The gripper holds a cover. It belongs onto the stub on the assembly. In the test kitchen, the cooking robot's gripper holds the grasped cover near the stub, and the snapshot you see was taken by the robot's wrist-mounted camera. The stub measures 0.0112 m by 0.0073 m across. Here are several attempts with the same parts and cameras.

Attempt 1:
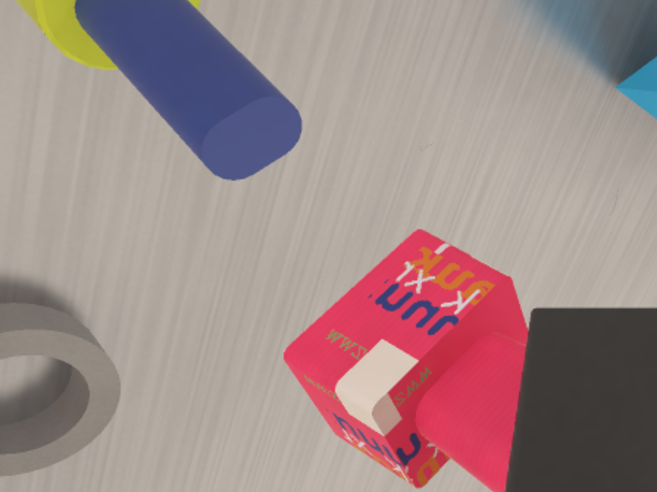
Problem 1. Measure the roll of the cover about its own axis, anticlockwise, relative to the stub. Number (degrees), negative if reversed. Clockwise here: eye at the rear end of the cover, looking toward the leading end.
-3.6
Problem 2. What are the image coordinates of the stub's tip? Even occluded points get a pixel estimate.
[253, 139]

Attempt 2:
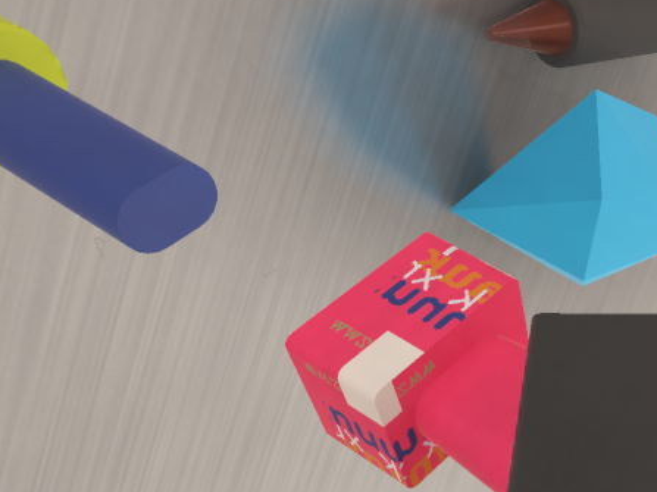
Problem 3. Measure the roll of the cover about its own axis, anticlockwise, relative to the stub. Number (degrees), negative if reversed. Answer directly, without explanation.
0.0
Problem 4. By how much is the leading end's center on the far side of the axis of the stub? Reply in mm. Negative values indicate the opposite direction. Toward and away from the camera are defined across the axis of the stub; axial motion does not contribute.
0
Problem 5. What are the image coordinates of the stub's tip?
[169, 209]

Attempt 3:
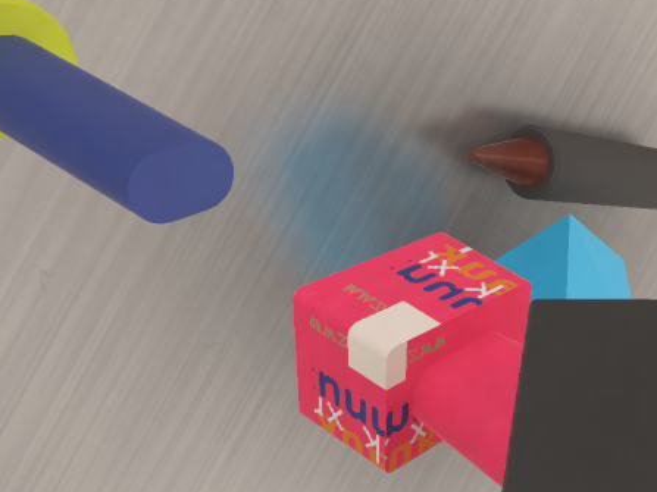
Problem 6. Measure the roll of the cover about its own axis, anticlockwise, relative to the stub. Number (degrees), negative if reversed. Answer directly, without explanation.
-2.3
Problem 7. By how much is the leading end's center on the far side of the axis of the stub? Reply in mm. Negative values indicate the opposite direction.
1
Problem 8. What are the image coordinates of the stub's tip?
[183, 182]

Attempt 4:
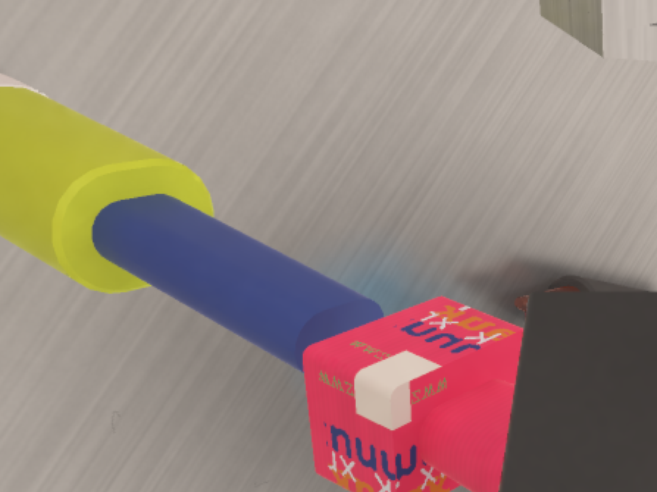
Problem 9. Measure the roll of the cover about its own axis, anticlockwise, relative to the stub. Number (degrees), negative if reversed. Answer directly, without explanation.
1.7
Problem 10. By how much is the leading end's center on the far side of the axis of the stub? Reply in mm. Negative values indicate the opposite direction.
-2
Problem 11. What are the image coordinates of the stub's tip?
[341, 337]

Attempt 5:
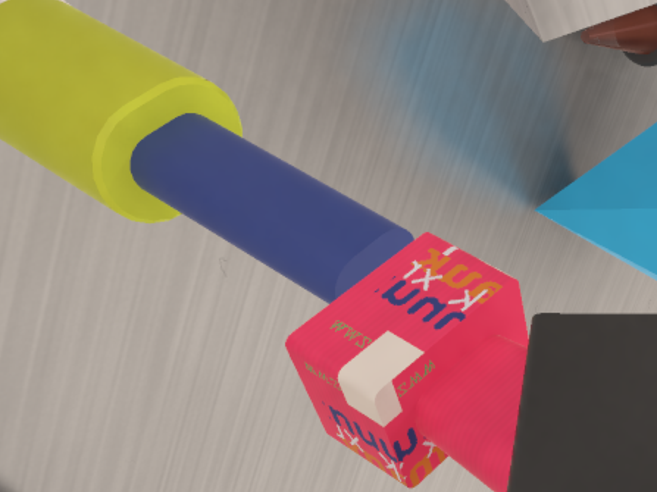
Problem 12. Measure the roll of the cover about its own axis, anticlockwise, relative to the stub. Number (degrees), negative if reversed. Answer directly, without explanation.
-2.2
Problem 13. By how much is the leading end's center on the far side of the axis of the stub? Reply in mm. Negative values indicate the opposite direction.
-8
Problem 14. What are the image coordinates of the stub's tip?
[377, 272]

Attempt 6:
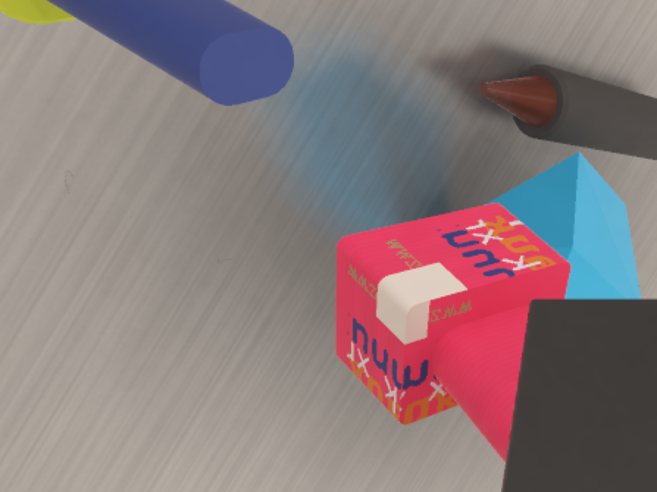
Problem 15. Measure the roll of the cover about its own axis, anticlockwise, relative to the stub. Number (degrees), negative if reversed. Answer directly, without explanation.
-1.2
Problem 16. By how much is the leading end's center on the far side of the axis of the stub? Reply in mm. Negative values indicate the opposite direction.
-1
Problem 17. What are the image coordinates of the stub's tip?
[248, 66]

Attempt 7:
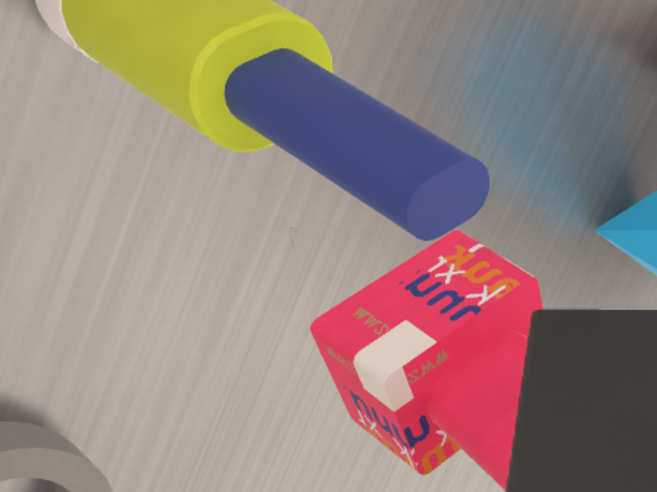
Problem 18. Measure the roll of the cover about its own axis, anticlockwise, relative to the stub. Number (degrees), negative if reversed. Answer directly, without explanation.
2.8
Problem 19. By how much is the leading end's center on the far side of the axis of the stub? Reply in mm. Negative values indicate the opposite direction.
-7
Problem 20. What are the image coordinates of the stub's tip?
[449, 200]

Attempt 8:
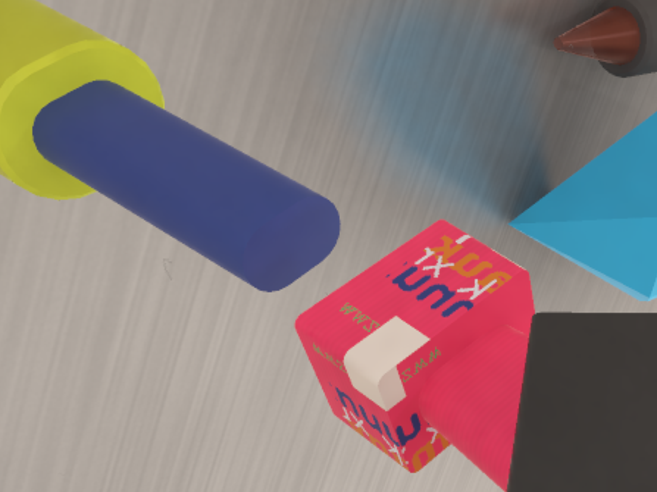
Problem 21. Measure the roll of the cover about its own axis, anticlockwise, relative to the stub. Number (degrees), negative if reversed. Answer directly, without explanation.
0.0
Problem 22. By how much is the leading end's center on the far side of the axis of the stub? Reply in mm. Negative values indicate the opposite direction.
2
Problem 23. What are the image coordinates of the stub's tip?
[293, 244]
